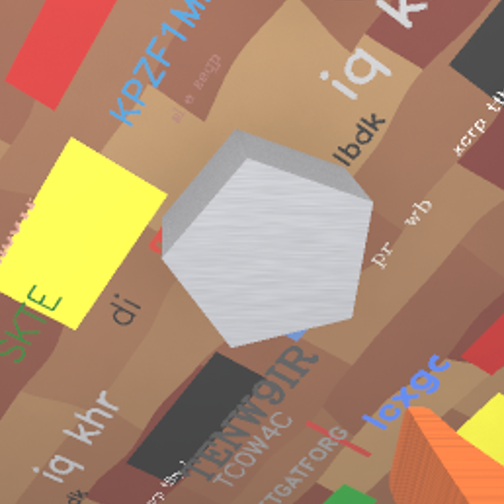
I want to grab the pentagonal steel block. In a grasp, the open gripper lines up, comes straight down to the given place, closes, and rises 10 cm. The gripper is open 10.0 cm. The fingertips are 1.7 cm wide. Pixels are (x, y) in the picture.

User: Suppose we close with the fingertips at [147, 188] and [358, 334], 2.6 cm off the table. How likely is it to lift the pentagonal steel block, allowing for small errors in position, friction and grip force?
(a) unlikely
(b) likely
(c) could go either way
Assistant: c
